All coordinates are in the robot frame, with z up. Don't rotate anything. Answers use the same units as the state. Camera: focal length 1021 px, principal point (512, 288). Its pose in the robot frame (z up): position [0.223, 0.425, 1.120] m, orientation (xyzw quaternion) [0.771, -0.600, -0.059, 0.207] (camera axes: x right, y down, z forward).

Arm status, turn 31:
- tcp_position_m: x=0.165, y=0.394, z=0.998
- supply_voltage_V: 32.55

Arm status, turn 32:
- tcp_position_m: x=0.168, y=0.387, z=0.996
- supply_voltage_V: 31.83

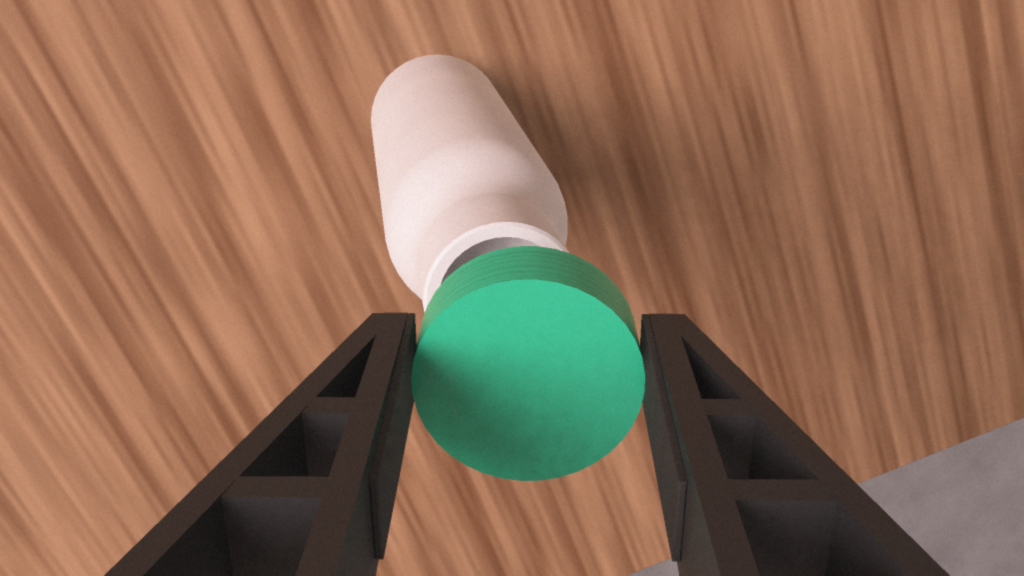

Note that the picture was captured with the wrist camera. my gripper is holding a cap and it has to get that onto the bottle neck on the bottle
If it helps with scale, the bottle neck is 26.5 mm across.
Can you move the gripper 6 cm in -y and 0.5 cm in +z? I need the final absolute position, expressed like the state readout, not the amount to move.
x=0.168, y=0.327, z=1.001
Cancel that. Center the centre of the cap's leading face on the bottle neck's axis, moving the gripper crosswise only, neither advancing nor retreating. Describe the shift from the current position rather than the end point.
x=-0.004, y=-0.001, z=0.000
